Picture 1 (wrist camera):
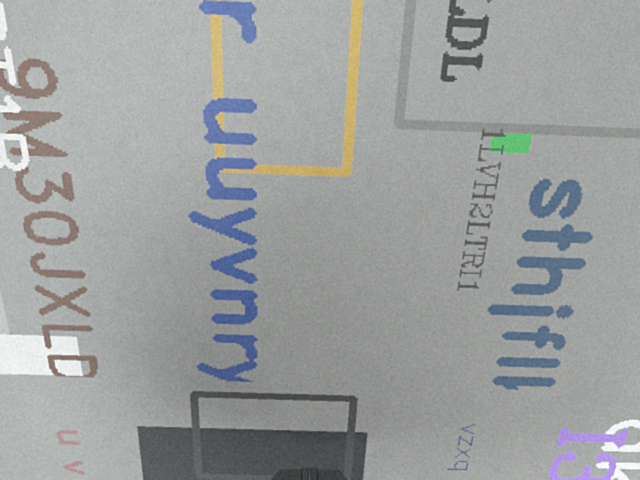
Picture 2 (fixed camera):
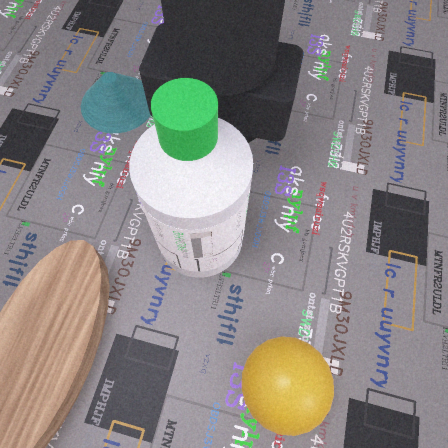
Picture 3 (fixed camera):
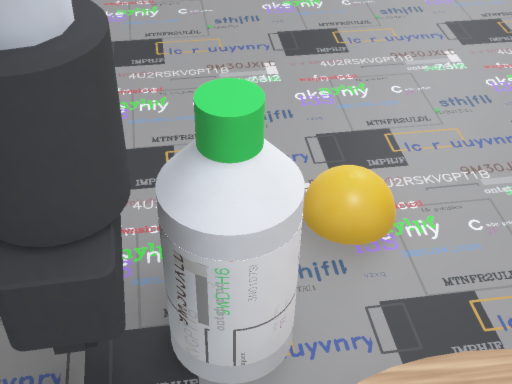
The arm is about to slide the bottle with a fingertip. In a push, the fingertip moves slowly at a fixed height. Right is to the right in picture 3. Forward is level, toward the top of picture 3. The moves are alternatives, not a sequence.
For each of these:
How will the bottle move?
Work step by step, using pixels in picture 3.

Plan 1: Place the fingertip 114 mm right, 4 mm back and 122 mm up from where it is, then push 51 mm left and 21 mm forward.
Center of mass: (231, 252)
Path: (337, 156) to (207, 123)
The push is 132 mm up, and the edge of the base is 32 mm past the center of mass.
Tipping takes table friction over about 0.2, and most tables have more.
Answer: It starts to tip over.

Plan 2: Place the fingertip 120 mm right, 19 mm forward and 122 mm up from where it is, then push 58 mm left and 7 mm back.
Center of mass: (231, 252)
Path: (346, 123) to (205, 131)
The push is 131 mm up, and the edge of the base is 32 mm past the center of mass.
Tipping takes table friction over about 0.2, and most tables have more.
Answer: It starts to tip over.
